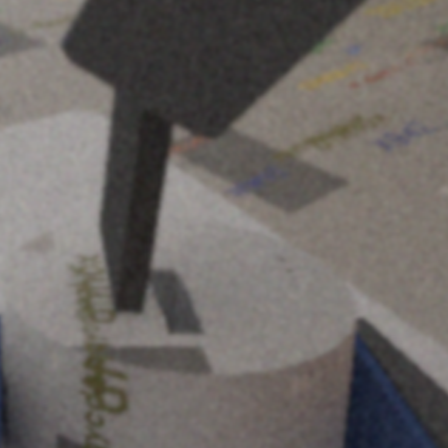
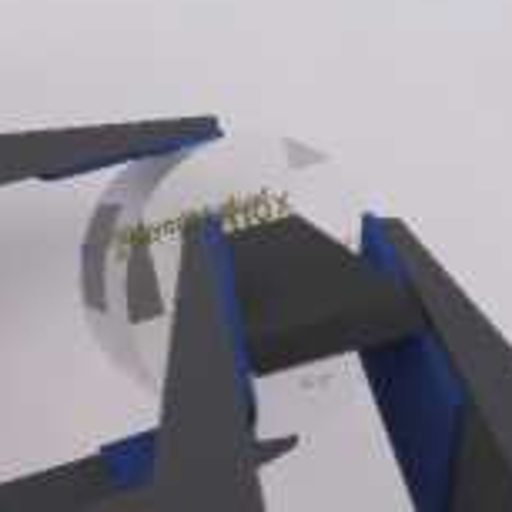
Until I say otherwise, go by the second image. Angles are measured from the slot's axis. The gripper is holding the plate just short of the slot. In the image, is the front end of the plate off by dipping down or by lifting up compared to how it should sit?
up

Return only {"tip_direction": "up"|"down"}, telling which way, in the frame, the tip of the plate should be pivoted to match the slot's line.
{"tip_direction": "down"}

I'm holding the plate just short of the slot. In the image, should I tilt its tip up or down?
Down

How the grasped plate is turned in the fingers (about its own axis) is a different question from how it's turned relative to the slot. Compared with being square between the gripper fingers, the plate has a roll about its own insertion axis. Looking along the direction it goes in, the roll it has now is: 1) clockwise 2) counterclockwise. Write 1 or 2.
2

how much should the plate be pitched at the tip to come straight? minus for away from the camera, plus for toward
+15°

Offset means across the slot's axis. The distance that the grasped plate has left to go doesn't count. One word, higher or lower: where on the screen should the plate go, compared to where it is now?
lower

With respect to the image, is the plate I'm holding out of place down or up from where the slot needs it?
up

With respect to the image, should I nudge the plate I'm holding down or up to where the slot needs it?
down
